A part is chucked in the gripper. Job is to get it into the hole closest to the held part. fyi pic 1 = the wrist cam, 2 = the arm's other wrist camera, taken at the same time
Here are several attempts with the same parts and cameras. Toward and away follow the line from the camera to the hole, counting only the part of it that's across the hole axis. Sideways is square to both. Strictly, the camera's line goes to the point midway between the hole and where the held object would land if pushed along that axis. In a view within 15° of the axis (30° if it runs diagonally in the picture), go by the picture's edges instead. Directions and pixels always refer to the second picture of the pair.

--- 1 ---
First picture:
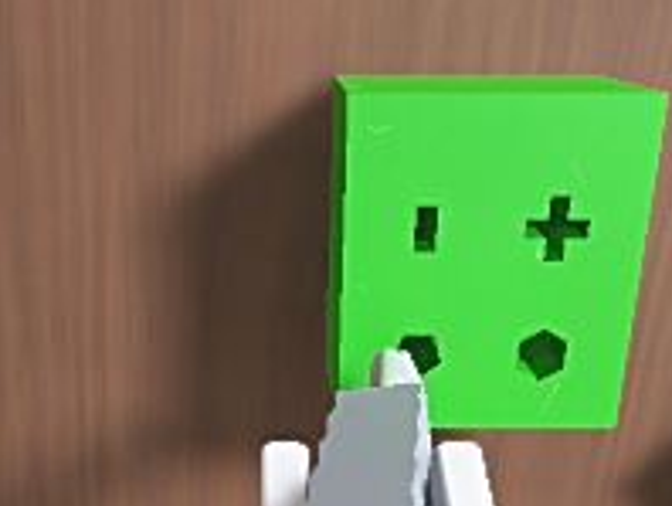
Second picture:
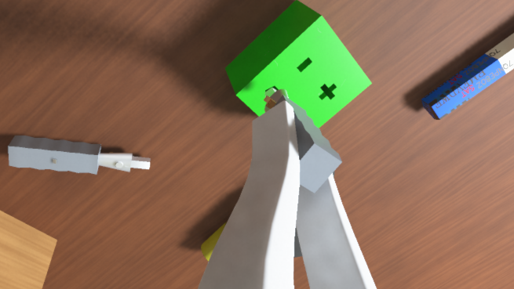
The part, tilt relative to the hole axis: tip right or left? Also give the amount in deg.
0°
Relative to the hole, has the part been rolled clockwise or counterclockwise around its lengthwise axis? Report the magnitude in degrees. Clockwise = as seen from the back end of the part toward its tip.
Counterclockwise, 11°
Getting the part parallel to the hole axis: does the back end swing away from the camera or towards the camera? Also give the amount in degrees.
Away, 9°
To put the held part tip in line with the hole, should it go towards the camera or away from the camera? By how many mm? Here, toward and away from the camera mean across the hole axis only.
Away, 4 mm

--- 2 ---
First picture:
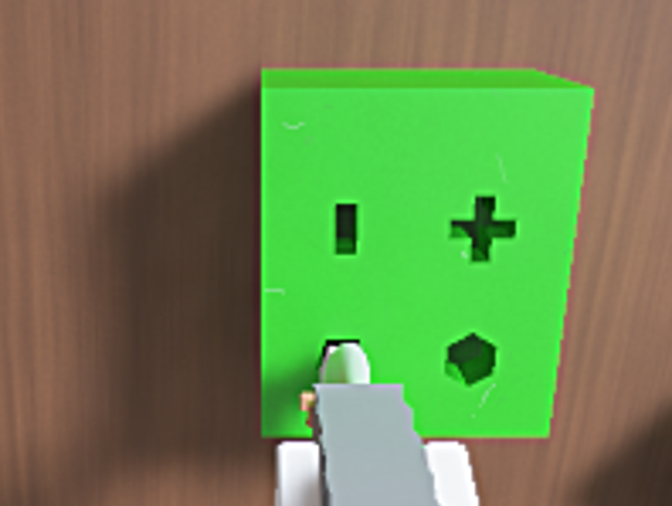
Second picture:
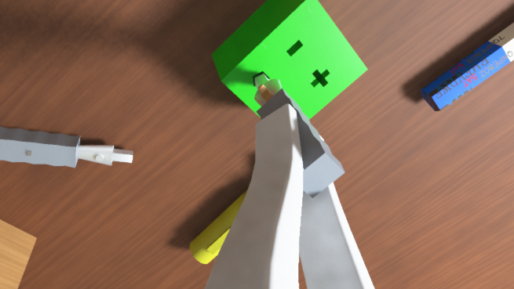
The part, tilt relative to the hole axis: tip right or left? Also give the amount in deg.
0°
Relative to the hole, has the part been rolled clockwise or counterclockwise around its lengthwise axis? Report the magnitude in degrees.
0°
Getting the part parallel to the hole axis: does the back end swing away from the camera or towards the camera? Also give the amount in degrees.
0°
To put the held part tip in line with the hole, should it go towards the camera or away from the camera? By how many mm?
0 mm

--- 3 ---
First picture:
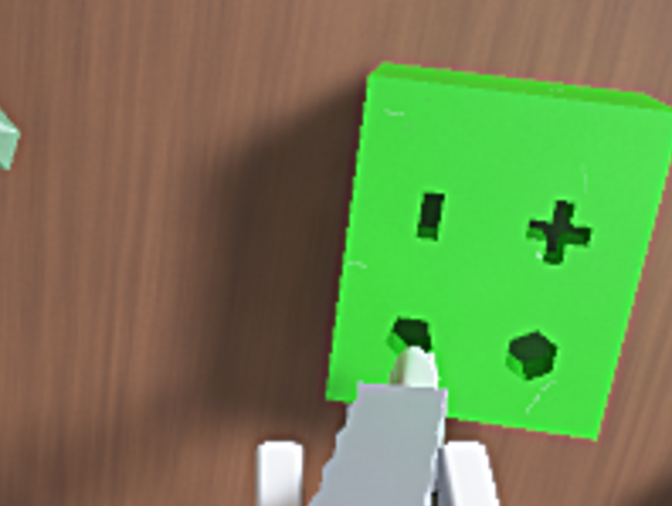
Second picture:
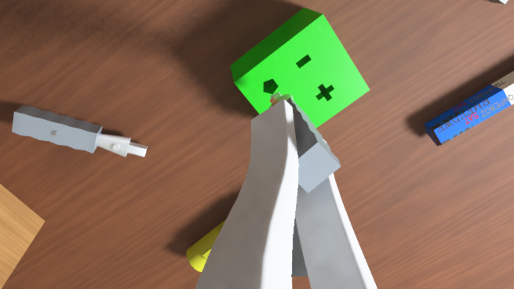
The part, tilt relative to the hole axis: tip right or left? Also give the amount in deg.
0°
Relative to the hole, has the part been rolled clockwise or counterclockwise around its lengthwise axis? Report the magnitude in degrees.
Counterclockwise, 6°
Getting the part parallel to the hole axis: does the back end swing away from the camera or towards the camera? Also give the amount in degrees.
Away, 3°
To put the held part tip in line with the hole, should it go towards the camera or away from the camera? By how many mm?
Towards, 2 mm
